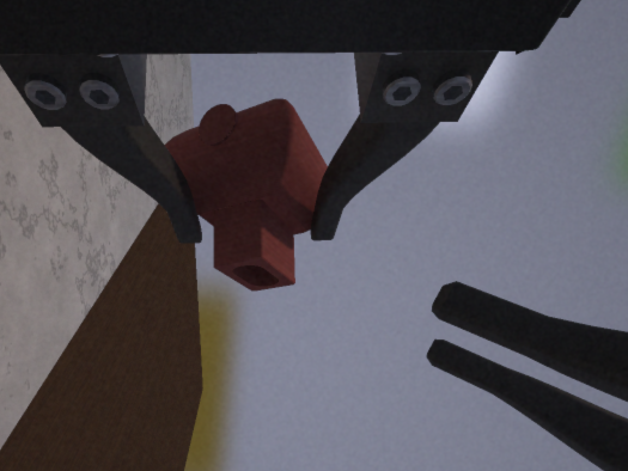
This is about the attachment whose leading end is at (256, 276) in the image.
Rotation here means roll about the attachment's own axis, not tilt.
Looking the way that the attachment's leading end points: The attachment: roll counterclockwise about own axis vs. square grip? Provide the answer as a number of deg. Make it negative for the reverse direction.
-26
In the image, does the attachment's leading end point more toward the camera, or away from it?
Toward
